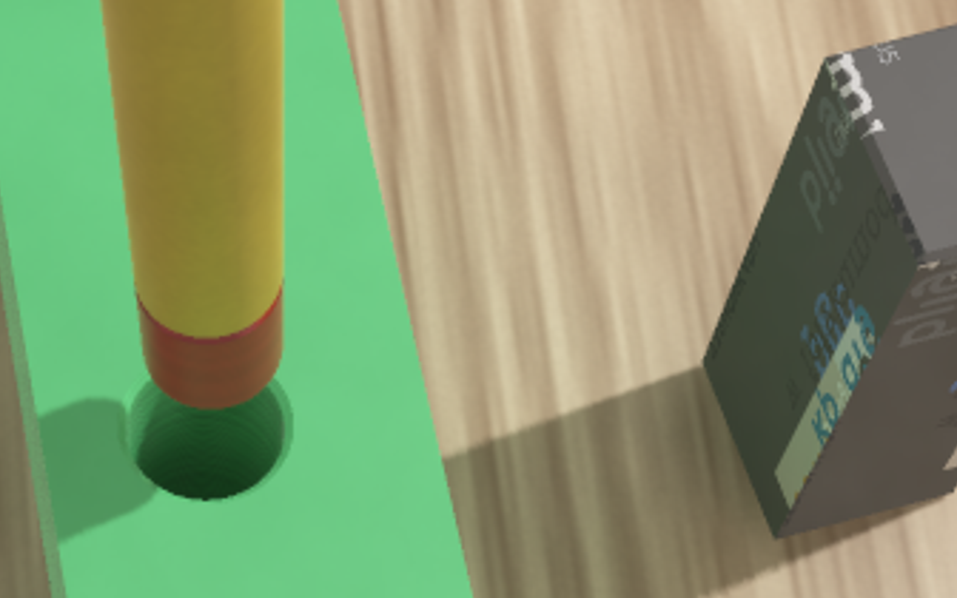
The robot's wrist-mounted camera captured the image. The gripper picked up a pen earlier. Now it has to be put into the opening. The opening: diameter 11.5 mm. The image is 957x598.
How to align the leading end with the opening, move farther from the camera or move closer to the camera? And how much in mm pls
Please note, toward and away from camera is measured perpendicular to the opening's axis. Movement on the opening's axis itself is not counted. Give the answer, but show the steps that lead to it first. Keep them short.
Leading end at (213, 350), opening at (205, 425)
Gap along the axis ≈ 9.5 mm
Pushed straight in, it lands at (210, 416)
Its miss has a component of 9.1 px farther from the camera
Scale that way ≈ 12.28 px/mm
Offset = 9.1 / 12.28 = 0.7 mm
Answer: Closer, 0.7 mm

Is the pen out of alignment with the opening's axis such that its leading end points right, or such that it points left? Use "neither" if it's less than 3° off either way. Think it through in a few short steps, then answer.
Leading end at (213, 350)
30 mm back along its center line: (199, 120)
If it were straight, that would be at (223, 92)
The difference has a component of 23.0 px left
At about 17.3 px/mm, that's 23.0 / 17.3 = 1.3 mm
Its top leans asin(1.3 / 30) = 2° that way, so its leading end points right
Answer: neither

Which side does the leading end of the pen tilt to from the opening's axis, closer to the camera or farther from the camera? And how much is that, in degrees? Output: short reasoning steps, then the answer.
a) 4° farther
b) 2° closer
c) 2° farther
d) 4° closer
Leading end at (213, 350)
30 mm back along its center line: (199, 120)
If it were straight, that would be at (223, 92)
The difference has a component of 28.2 px closer to the camera
At about 14.63 px/mm, that's 28.2 / 14.63 = 1.9 mm
Its top leans asin(1.9 / 30) = 4° that way, so its leading end points farther from the camera
Answer: a
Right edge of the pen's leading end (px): (268, 351)
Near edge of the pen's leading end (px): (211, 401)
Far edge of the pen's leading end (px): (214, 300)
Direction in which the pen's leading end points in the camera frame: [0.08, 0.29, 0.95]
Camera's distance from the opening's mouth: 18.5 cm
